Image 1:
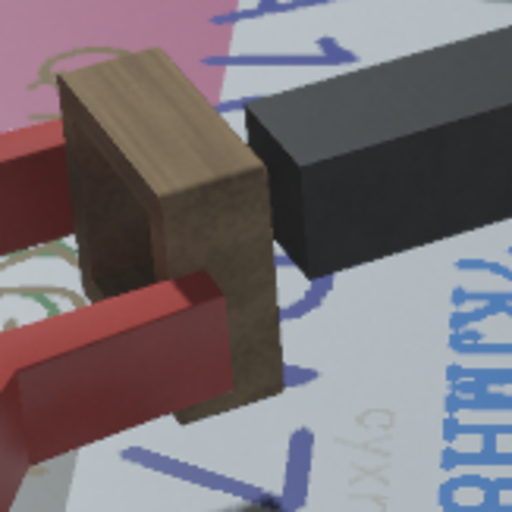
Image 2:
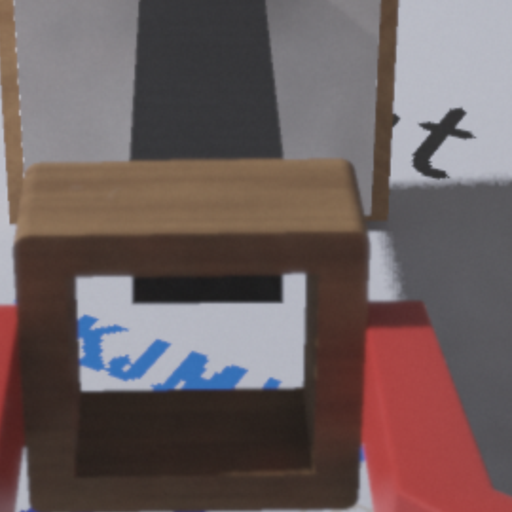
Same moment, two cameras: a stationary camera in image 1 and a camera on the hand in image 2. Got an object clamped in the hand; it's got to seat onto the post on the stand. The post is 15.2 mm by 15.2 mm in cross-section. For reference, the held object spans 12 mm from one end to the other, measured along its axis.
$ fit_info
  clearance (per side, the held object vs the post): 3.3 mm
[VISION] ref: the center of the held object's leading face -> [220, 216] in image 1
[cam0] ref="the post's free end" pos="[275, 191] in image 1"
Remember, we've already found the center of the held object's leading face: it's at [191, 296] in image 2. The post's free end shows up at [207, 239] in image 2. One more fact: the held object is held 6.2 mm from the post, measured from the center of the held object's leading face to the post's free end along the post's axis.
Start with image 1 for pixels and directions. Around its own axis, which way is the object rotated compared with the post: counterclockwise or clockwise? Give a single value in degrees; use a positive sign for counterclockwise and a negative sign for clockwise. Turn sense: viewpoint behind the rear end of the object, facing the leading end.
0.0

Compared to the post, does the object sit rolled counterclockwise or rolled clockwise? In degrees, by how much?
0.0°

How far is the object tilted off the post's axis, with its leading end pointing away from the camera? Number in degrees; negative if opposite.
0.4

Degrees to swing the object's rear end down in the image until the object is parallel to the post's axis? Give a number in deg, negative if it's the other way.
-0.2

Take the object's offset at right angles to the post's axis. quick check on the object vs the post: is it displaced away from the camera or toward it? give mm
away from the camera, 3 mm
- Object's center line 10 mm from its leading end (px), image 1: [138, 241]
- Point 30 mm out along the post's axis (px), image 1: [24, 266]
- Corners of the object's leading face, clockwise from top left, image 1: [156, 40], [268, 167], [287, 398], [178, 261]
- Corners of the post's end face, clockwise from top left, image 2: [128, 174], [285, 172], [283, 303], [132, 304]
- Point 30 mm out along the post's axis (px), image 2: [212, 446]
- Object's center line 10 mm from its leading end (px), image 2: [192, 362]
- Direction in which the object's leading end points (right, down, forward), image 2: [-0.01, -0.41, 0.91]
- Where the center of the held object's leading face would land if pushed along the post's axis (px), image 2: [190, 260]
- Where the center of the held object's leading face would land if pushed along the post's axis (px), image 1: [271, 201]
